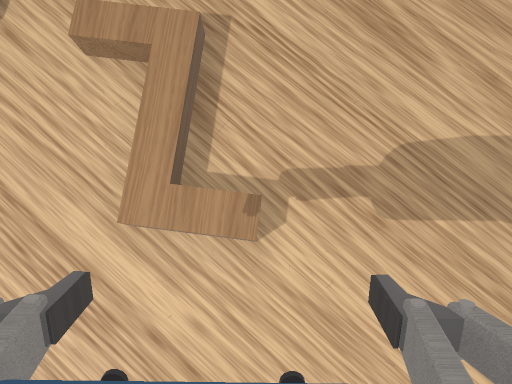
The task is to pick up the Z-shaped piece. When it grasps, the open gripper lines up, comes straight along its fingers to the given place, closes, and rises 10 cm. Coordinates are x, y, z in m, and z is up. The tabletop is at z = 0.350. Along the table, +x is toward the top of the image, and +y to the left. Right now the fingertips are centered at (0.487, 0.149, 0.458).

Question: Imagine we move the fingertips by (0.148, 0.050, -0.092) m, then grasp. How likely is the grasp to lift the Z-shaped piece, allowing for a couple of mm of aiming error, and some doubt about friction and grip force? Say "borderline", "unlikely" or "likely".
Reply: likely

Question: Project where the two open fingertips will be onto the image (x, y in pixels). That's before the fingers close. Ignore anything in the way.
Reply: (100, 62) and (246, 63)

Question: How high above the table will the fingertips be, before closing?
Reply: 0.016 m
